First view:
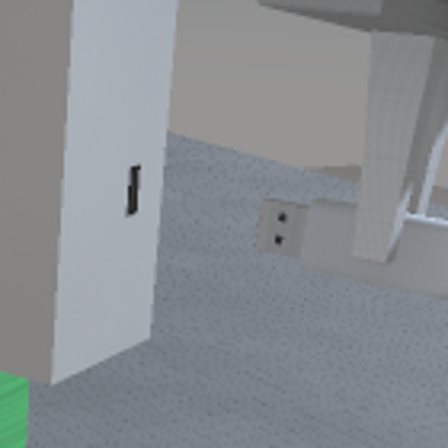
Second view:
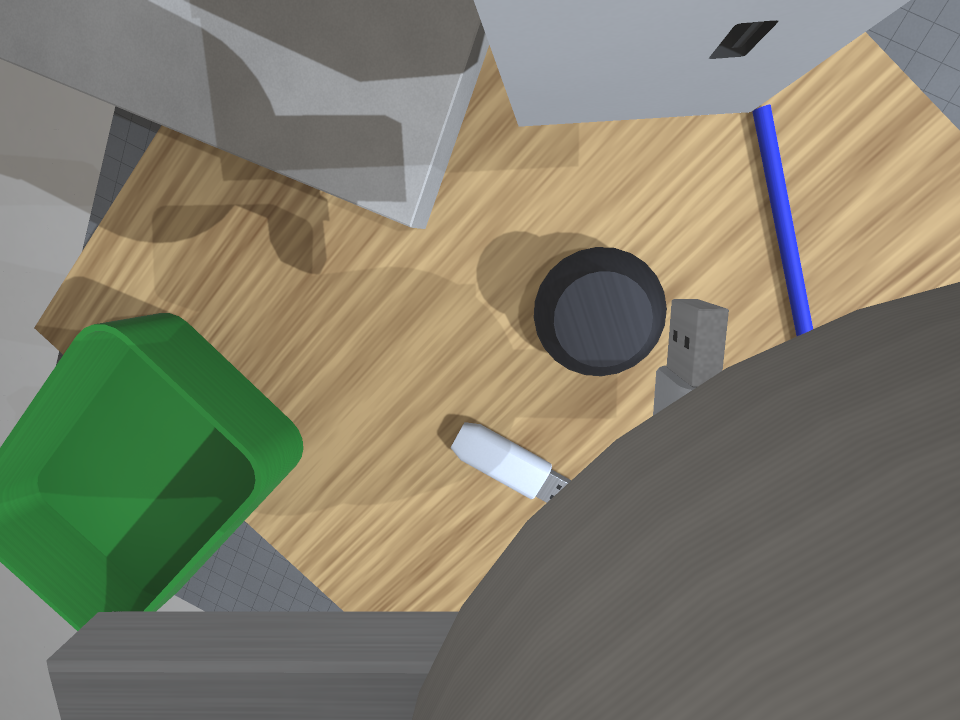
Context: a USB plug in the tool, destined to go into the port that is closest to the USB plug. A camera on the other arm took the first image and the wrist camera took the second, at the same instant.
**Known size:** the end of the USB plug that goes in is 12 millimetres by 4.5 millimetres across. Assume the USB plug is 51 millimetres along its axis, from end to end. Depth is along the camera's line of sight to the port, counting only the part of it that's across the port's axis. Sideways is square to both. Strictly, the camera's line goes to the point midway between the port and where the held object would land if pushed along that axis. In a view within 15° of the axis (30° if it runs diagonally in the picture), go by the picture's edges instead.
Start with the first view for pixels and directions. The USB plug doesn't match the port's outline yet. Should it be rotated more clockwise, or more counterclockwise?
It should be rotated more counterclockwise.
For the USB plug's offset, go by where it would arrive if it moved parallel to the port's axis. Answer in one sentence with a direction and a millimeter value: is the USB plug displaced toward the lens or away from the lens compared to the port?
It is displaced 2 mm toward the lens.
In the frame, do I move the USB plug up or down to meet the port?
up
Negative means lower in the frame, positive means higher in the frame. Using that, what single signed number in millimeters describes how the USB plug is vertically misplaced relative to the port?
-3 mm
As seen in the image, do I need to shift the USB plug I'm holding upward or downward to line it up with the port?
upward
